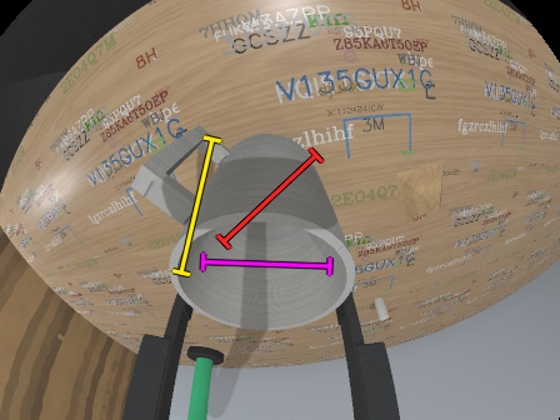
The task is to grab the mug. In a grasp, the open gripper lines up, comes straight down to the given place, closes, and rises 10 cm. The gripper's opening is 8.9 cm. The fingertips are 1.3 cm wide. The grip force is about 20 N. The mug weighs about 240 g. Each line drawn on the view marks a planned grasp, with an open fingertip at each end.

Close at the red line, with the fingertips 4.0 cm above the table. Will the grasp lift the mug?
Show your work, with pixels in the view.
Open fingertips: (223, 241) and (316, 155)
Way in: clear.
The fingers overlap it by 6.4 cm from their tips.
Width at the pads: 7.6 cm
Once gripped, the pads press on it head-on.
Weight: about 240 g
Center of mass: (258, 206), 0.4 cm horizontally from the middle of where it's gripped
The pads can hold that.
Answer: Yes
